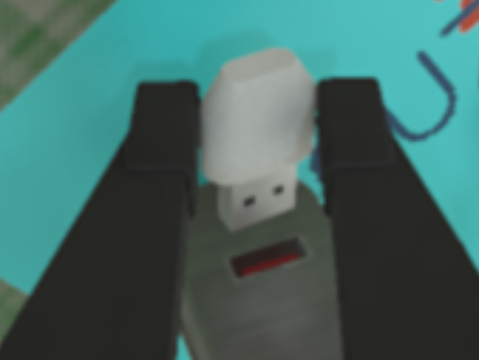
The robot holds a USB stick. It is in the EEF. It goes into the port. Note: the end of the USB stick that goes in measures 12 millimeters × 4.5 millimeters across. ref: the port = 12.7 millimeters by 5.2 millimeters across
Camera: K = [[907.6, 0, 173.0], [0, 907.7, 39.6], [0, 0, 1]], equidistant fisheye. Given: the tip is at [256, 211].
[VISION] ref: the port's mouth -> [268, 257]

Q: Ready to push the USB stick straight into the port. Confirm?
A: No. Tilt the USB stick's rear end 5° left and 2° to the far side, pivoting on its tip. Turn it 10° clockwise, as seen from its rear end. Shift the USB stick 1.1 mm right and 4.0 mm to the near side. Then guide it straight in.
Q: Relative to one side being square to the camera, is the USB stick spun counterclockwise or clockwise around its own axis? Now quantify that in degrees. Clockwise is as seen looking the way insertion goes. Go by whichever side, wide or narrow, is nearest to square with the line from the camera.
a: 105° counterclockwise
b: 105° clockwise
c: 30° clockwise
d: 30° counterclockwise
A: d
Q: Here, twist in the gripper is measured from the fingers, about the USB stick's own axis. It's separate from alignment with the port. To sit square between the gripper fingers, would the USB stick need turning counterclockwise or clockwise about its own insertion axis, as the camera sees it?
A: Clockwise
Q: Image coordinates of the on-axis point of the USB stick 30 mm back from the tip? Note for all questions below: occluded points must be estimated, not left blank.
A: [259, 64]
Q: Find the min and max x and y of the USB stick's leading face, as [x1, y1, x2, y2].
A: [218, 191, 295, 233]
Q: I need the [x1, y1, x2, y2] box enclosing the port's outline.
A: [227, 236, 309, 279]
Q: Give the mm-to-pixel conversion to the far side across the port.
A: 4.3
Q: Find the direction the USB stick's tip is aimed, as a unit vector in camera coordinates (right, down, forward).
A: [0.05, 0.82, 0.57]
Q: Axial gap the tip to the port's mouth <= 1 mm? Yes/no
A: no
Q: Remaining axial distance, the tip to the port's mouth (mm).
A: 7.0 mm
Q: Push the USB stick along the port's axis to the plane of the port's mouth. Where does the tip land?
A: [260, 241]
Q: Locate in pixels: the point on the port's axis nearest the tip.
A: [265, 227]
